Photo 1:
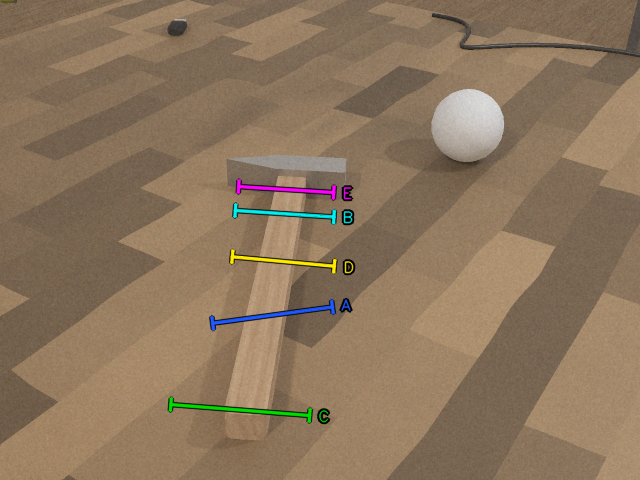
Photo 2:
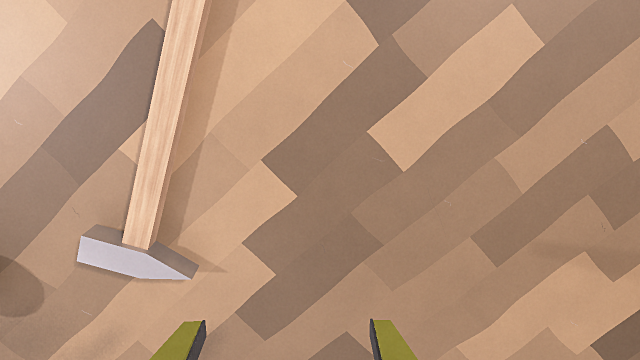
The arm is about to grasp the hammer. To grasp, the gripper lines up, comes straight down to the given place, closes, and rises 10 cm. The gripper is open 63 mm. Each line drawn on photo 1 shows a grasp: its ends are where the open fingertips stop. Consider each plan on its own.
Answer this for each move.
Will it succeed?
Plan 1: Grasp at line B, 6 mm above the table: Yes
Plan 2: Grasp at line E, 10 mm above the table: Yes
